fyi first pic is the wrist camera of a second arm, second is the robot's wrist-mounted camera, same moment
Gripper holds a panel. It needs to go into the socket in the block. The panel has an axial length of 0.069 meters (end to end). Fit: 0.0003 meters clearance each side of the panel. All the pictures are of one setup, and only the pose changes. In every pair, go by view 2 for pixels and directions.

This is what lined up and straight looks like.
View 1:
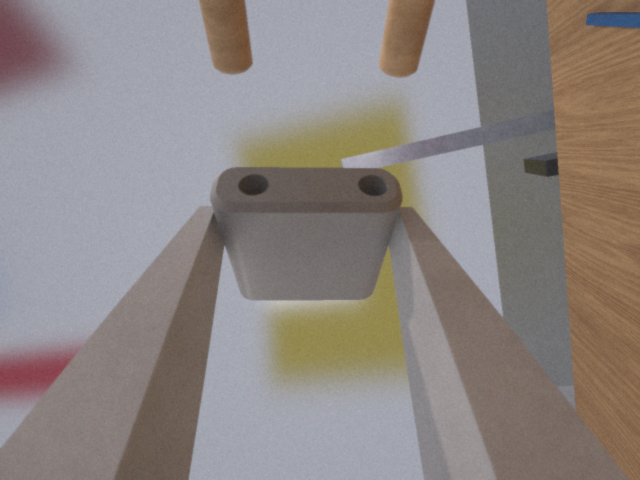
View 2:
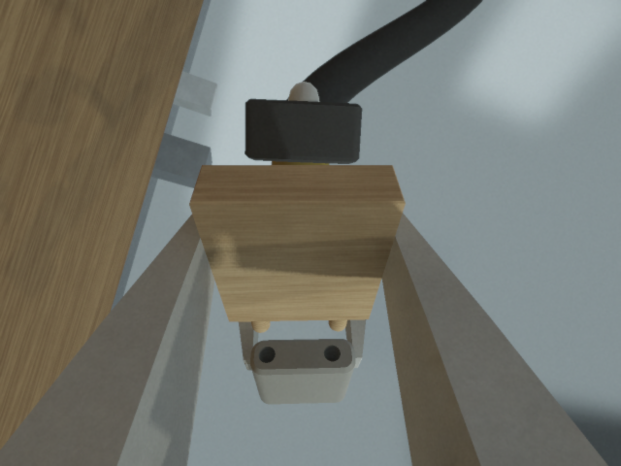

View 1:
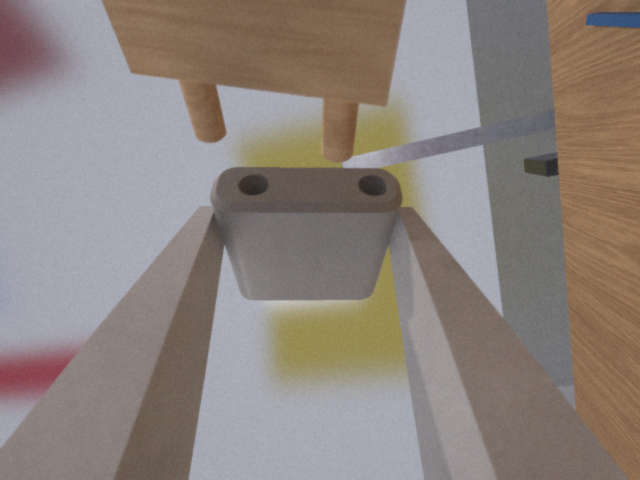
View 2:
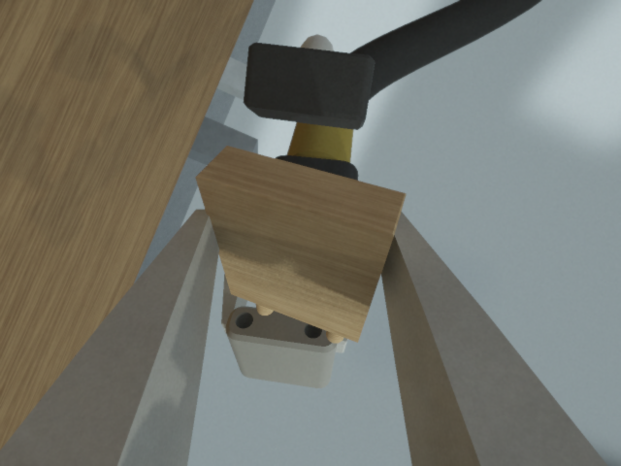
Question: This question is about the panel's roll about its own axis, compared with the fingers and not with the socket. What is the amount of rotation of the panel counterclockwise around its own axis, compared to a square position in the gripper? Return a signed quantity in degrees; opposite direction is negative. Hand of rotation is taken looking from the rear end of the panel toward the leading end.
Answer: -23.2
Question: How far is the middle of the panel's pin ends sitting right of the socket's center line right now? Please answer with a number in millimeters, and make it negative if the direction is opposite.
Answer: 9
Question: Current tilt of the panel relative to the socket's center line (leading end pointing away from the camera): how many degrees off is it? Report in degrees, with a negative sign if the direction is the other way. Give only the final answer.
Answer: 1.6
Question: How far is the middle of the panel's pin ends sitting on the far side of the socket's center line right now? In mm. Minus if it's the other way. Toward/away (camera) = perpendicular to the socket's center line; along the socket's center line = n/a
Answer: -4
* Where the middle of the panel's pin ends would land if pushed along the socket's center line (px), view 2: (299, 332)
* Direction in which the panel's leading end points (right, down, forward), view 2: [-0.03, 0.66, 0.75]

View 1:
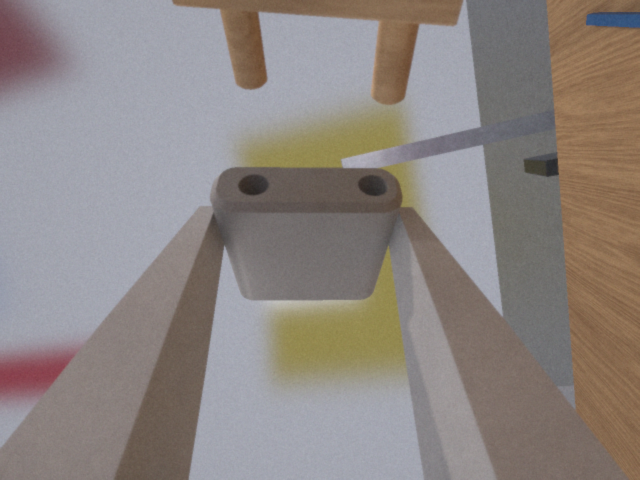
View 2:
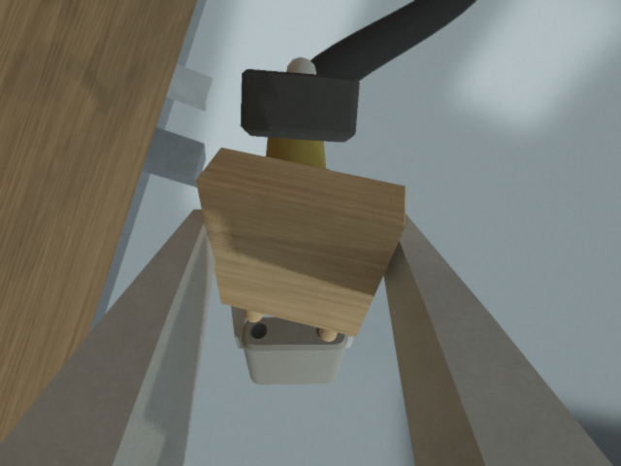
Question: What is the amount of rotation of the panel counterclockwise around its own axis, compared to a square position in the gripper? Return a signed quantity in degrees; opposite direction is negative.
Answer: -14.2
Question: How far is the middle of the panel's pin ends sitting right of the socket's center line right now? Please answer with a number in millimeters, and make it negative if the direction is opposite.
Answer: -1
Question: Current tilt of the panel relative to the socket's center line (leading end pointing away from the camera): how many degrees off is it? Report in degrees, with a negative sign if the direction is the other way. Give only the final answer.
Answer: 0.0
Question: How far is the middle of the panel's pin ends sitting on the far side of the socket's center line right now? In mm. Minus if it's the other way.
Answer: -7
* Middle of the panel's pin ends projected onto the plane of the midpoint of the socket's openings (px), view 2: (290, 346)
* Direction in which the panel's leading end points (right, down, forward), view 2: [-0.09, 0.67, 0.73]

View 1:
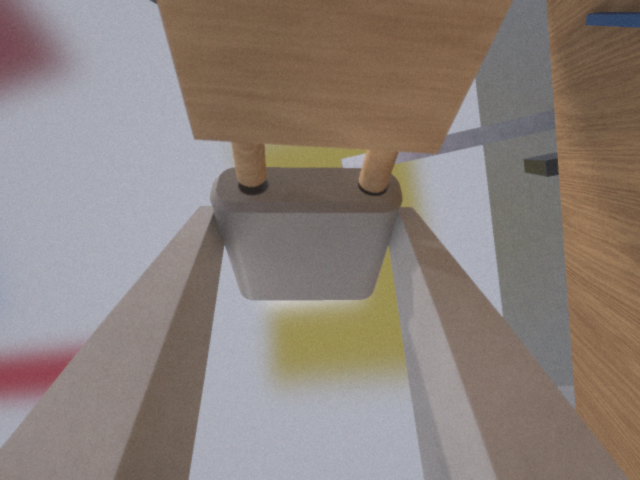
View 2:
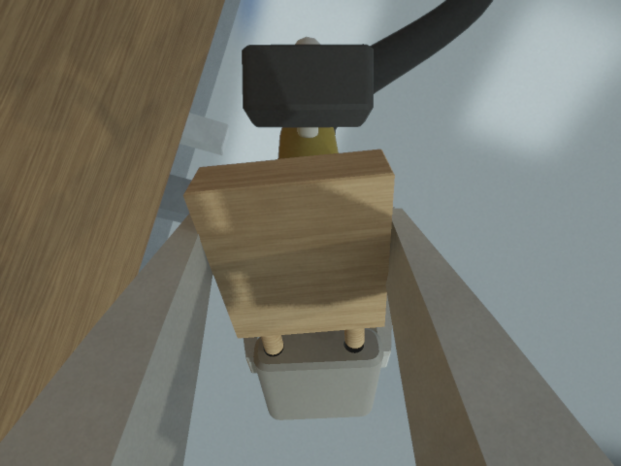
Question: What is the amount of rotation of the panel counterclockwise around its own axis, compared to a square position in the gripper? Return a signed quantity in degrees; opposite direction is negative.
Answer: -0.5
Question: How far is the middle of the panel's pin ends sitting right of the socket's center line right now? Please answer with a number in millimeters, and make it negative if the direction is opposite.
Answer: 0
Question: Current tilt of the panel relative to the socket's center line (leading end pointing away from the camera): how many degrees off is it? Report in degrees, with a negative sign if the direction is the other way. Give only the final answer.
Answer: -3.6
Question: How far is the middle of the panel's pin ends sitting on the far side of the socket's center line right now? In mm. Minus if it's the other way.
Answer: 0
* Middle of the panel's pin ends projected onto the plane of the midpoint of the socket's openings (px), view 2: (314, 345)
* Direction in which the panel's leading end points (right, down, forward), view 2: [0.09, 0.79, 0.60]

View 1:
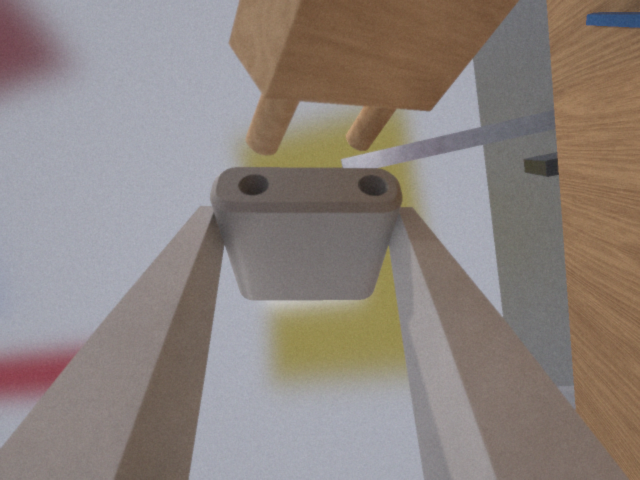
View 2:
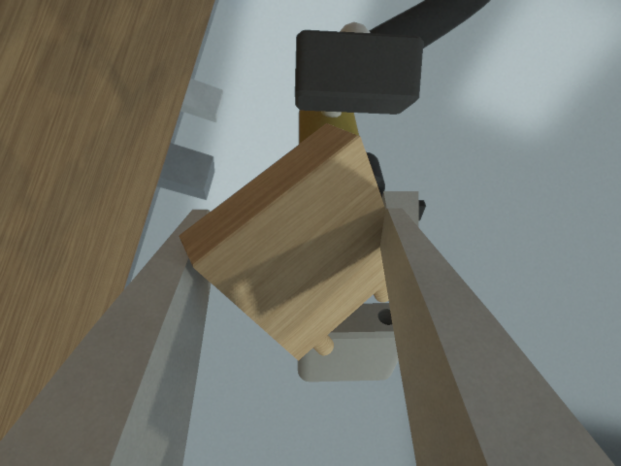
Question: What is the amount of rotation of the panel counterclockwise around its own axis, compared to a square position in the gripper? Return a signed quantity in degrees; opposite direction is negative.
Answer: 31.8
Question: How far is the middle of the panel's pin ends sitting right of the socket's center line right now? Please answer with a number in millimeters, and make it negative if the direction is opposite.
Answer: 2
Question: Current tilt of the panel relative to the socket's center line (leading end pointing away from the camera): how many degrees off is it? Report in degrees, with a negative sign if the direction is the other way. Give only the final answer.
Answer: 8.4
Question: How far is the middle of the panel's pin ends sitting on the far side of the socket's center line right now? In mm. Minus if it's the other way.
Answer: -5
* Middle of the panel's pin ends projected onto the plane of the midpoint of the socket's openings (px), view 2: (352, 330)
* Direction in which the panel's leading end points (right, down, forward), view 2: [0.39, 0.63, 0.67]
